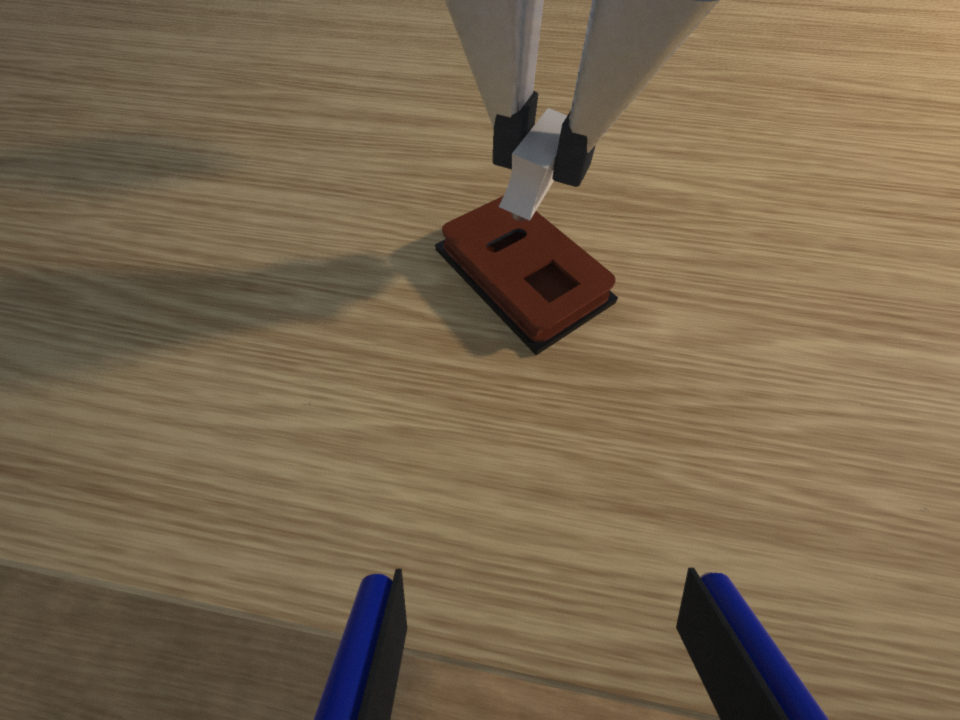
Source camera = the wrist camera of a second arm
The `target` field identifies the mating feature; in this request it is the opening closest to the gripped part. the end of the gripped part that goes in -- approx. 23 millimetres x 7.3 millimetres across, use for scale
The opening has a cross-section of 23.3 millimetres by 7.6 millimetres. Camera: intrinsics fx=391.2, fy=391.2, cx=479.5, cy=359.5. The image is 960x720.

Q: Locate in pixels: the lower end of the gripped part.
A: x=525, y=206
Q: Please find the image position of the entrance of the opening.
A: x=506, y=240
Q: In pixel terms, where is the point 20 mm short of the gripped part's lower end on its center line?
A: x=538, y=163
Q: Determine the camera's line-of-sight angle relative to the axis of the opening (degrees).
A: 48
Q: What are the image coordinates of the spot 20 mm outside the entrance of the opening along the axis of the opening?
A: x=509, y=205
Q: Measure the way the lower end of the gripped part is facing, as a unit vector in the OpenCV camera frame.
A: [-0.17, 0.52, 0.84]
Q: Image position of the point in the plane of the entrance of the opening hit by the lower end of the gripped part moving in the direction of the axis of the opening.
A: x=520, y=245
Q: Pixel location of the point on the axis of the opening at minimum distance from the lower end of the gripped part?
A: x=510, y=201
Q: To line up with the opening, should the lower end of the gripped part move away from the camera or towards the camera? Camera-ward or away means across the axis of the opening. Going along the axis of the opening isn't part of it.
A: away
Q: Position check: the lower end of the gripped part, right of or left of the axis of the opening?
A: right
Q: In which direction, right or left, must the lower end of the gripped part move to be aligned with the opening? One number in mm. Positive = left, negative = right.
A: 6.8
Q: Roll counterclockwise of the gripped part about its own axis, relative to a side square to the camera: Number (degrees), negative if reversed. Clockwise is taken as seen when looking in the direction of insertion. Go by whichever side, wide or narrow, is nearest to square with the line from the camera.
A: -9
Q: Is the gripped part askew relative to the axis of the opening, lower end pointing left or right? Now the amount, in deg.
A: 9 deg left
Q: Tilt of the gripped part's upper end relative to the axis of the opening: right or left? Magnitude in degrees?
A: 9 deg right
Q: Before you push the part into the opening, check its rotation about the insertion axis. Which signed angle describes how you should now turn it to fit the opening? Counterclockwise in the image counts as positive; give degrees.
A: -30°
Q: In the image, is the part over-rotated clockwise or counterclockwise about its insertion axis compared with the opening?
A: counterclockwise
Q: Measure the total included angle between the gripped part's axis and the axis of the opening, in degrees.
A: 10
